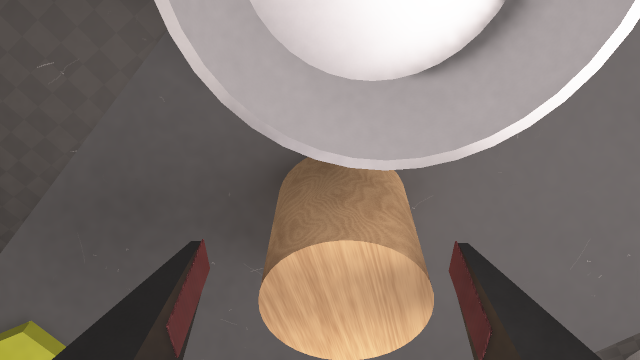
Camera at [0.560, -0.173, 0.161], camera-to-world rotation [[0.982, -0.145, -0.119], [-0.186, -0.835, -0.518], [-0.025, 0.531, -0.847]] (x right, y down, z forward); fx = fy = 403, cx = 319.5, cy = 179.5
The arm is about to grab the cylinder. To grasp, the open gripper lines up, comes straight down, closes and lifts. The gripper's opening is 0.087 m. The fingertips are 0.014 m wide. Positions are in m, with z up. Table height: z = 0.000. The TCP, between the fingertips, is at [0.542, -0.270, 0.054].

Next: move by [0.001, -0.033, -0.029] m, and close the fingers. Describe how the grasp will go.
It's held firmly, and lifts cleanly.

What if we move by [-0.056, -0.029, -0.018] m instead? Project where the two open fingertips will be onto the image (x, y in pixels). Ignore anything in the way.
[122, 289] and [315, 292]

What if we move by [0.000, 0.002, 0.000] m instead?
[205, 249] and [451, 251]
